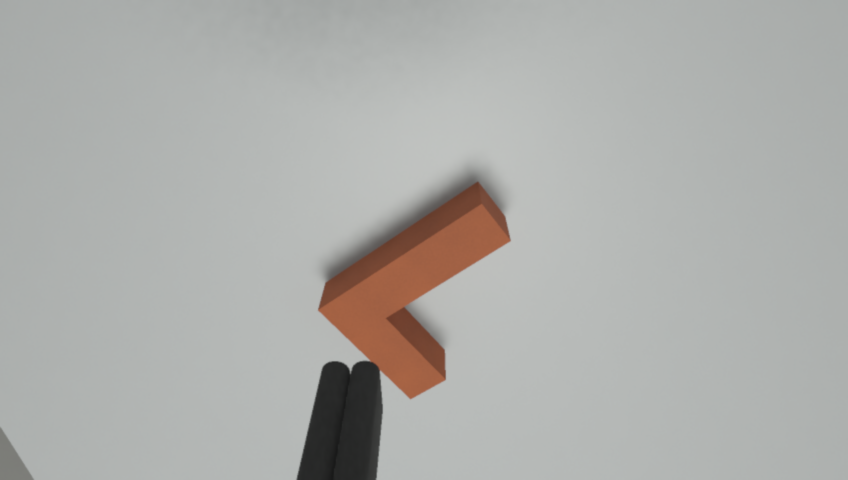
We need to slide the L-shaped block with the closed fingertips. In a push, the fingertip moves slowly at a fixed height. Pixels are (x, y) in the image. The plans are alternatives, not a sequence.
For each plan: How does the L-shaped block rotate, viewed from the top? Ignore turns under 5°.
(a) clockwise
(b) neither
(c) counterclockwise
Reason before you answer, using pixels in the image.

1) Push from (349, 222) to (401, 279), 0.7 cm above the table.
Center of mass: (407, 293)
Looking along the push, its line passes 0.1 cm left of the center of mass.
That leaves almost no lever to turn it.
Answer: b

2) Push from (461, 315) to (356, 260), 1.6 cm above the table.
Center of mass: (407, 293)
Looking along the push, its line passes 0.6 cm right of the center of mass.
Pushing on the right turns it counterclockwise.
Answer: c

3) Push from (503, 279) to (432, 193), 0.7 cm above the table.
Center of mass: (407, 293)
Looking along the push, its line passes 3.5 cm right of the center of mass.
Pushing on the right turns it counterclockwise.
Answer: c
